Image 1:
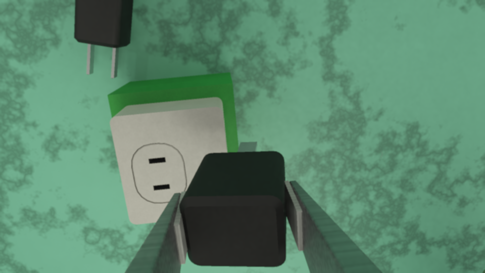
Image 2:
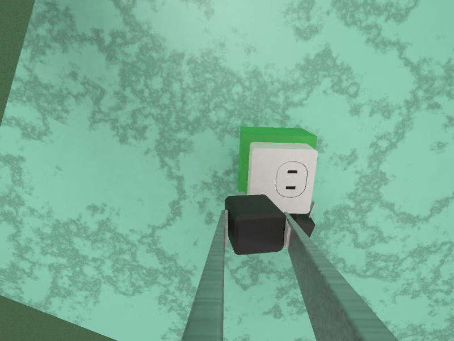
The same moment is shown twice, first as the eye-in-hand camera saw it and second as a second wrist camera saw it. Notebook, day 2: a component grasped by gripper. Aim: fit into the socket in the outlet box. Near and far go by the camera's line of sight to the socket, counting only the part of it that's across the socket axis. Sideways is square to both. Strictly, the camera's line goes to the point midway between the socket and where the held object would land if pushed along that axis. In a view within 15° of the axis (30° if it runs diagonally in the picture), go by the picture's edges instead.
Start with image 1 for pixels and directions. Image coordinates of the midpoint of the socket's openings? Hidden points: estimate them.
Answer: (159, 174)
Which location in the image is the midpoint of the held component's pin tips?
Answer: (250, 158)
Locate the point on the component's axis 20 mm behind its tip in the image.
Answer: (244, 184)
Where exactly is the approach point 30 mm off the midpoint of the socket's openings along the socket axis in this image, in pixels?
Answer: (145, 207)
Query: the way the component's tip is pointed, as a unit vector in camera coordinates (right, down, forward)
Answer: [0.12, -0.37, 0.92]
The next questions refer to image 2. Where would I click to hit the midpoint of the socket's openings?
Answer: (291, 179)
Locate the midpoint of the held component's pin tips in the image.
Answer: (239, 201)
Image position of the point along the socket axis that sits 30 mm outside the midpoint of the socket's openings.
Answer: (303, 196)
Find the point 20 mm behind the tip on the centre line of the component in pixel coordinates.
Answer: (246, 213)
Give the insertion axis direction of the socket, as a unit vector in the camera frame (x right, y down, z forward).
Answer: [0.00, -0.31, 0.95]
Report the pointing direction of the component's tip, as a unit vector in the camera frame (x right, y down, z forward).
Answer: [-0.18, -0.24, 0.95]
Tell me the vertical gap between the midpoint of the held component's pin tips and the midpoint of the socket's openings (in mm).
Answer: 18.6
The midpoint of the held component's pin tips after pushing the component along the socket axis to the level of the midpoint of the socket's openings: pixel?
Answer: (238, 190)
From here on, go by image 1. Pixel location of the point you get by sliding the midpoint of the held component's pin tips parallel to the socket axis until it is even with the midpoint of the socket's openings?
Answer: (246, 143)
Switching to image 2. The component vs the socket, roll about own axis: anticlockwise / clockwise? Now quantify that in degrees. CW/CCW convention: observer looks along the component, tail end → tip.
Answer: 0.0 degrees
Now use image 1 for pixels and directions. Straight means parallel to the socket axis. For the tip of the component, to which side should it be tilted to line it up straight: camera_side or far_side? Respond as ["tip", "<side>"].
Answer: ["tip", "far_side"]
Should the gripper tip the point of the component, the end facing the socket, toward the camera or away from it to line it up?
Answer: Away from it
